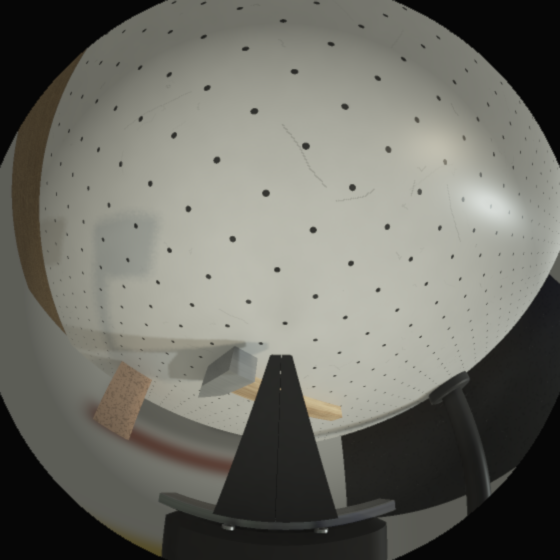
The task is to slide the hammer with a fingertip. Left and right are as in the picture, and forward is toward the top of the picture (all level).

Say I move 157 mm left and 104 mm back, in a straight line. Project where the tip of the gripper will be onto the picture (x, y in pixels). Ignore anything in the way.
(154, 387)

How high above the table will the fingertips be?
15 mm

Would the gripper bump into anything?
Yes
